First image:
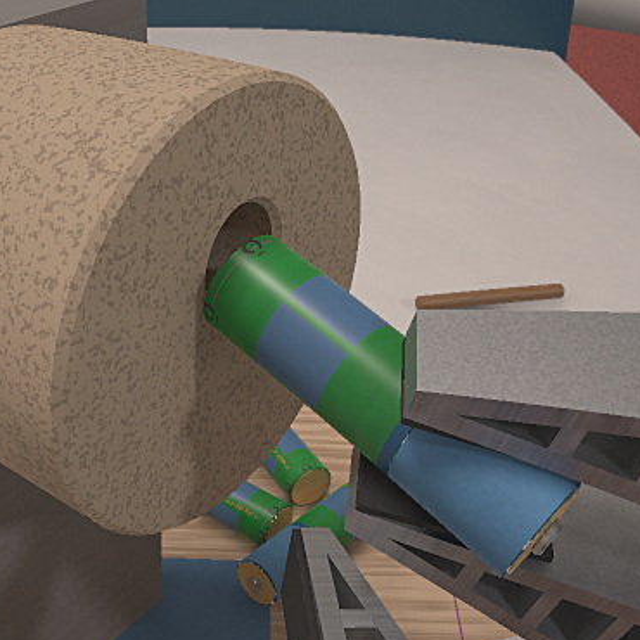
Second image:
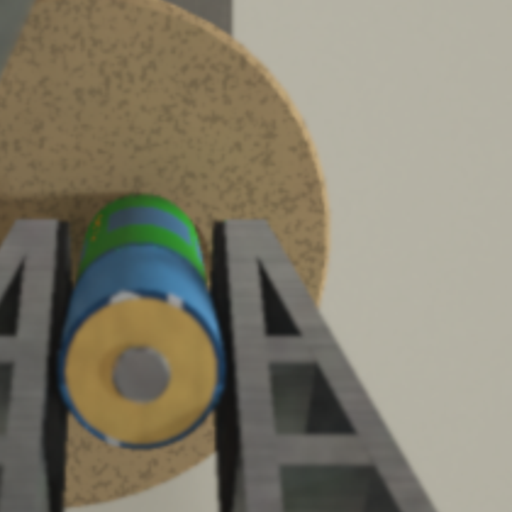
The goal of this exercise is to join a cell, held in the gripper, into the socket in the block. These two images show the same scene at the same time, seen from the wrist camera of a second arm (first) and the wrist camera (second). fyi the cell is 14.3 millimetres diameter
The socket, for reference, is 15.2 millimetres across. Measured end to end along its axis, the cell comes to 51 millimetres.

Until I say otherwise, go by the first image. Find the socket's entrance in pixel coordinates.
(245, 258)
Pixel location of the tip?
(240, 279)
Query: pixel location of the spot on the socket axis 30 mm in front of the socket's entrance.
(446, 339)
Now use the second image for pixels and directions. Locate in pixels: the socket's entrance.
(145, 270)
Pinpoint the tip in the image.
(141, 249)
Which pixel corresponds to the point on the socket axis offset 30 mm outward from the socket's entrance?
(216, 360)
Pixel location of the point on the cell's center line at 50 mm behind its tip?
(141, 371)
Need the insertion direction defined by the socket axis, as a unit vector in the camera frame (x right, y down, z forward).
[-0.24, -0.23, 0.94]
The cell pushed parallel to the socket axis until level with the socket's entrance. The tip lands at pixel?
(137, 245)
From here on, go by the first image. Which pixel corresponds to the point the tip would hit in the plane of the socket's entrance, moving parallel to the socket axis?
(229, 274)
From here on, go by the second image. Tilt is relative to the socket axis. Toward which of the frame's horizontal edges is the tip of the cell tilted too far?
Toward the bottom edge
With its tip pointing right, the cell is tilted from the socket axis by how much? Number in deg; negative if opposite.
14
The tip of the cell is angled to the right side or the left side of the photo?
It is angled to the right side.
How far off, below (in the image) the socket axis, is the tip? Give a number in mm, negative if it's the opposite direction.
-3.5
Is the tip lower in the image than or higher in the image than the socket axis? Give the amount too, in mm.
Higher, 3.5 mm
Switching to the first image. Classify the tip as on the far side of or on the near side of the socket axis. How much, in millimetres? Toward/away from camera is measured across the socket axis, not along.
Near side, 2.3 mm
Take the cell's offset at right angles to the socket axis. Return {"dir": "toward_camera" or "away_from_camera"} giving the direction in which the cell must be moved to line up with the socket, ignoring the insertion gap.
{"dir": "away_from_camera"}
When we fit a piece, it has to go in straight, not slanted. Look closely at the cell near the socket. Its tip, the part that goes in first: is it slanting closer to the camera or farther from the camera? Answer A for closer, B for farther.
A
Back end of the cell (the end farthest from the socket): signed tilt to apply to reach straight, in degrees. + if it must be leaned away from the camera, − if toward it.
-3°
